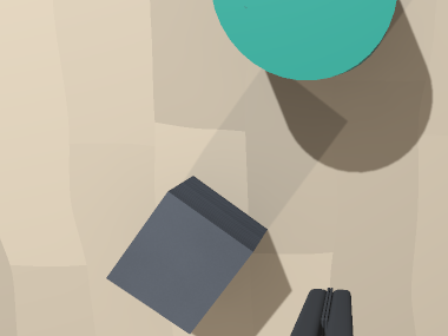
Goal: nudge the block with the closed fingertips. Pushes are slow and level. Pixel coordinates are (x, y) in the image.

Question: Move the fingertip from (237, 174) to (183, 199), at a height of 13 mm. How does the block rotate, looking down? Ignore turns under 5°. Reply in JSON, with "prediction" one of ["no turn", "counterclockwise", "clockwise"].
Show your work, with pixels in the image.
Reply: In the image, it goes mostly left.
The center of mass is at (191, 252).
The push's line passes above the center of mass.
Pushing left, above the center of mass, turns it counterclockwise.
Answer: {"prediction": "counterclockwise"}
